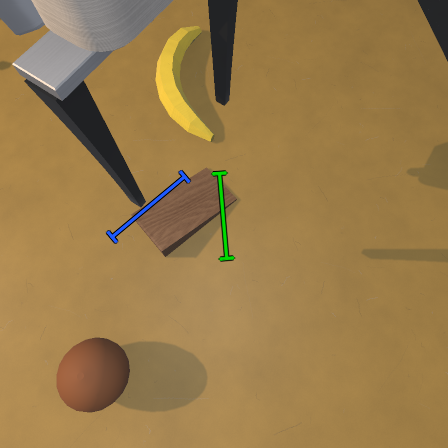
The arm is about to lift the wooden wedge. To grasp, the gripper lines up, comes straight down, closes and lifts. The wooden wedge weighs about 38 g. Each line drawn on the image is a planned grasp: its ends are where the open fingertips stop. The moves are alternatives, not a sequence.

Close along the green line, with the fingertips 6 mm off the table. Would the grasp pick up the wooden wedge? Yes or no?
No

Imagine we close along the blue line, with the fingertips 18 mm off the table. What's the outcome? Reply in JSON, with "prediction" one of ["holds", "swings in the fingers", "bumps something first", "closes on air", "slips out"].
{"prediction": "slips out"}
